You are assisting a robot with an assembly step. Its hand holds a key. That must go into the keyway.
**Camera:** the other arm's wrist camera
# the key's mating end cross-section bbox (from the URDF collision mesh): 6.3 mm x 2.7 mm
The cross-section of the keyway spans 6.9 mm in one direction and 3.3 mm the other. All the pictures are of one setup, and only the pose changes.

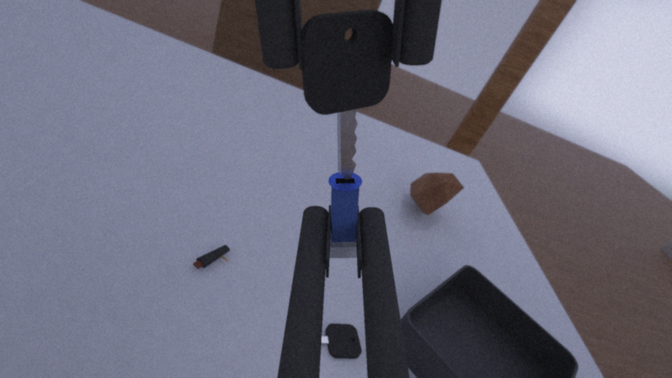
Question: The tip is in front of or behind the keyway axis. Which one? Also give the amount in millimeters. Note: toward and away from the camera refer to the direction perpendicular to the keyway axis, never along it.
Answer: 2.2 mm behind
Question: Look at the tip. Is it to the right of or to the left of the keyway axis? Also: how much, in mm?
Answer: 0.6 mm right
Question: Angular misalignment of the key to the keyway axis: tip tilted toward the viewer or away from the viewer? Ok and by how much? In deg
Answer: 0°
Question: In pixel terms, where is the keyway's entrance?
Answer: [345, 180]

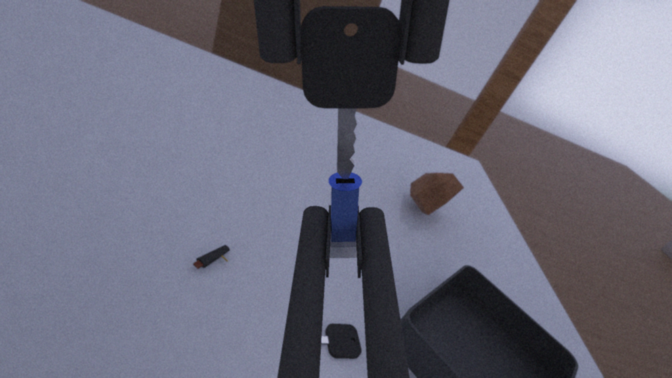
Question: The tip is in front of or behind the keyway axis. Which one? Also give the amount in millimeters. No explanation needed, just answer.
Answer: 0.0 mm
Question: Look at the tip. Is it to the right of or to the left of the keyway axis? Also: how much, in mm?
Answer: 0.0 mm
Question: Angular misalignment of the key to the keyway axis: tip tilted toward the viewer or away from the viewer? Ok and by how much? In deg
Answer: 0°
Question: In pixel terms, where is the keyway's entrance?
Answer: [345, 180]

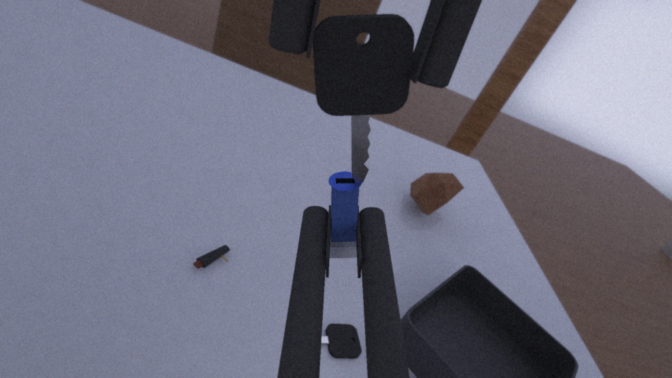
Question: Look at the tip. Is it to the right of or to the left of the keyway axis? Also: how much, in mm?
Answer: 5.3 mm right
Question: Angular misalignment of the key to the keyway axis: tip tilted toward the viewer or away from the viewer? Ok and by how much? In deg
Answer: 2° away
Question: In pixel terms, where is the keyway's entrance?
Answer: [345, 180]

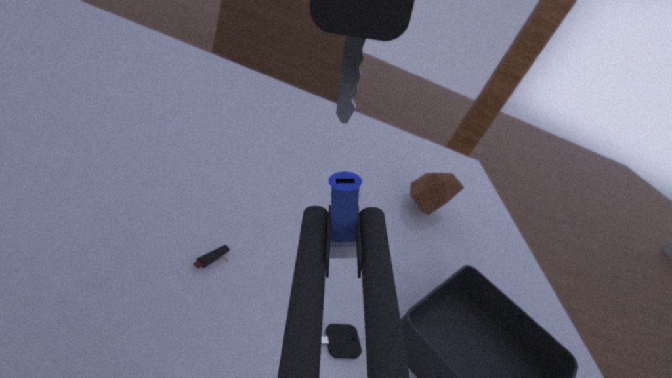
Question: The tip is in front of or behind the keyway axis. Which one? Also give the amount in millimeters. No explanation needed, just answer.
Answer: 3.1 mm behind
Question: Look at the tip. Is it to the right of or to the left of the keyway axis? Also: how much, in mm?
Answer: 1.0 mm left
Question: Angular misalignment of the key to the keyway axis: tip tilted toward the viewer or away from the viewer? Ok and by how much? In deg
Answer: 1° toward
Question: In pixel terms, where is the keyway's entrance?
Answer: [345, 180]

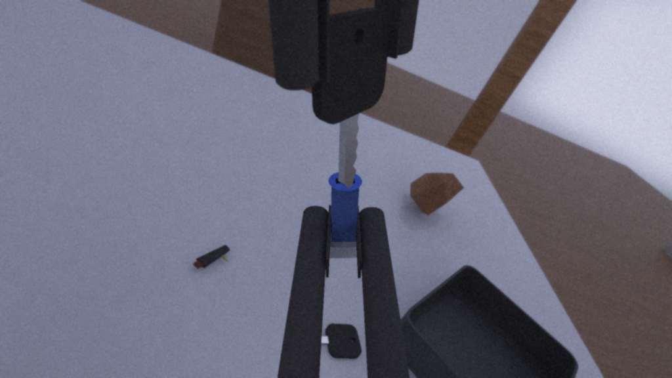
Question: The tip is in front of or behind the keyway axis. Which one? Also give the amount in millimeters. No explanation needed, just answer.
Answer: 5.1 mm in front
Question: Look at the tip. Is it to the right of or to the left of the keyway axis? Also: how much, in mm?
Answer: 0.8 mm right
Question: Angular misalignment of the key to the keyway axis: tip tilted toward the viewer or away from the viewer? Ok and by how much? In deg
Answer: 0°
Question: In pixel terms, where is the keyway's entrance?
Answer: [345, 180]

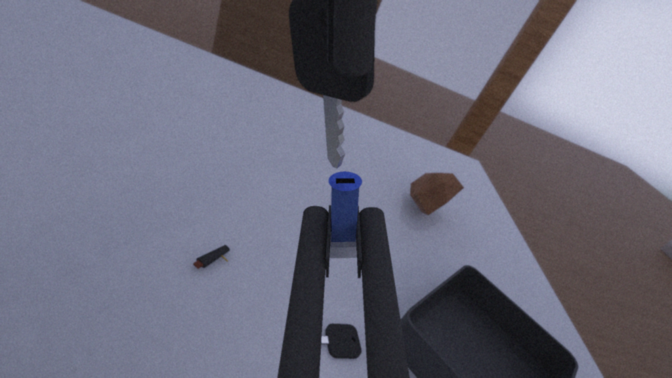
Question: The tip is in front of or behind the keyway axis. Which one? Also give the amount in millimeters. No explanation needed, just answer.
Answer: 3.1 mm behind
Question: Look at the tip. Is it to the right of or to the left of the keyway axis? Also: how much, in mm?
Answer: 3.1 mm left
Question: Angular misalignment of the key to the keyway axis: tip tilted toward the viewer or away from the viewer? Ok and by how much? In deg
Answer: 0°
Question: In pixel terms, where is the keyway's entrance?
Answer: [345, 180]
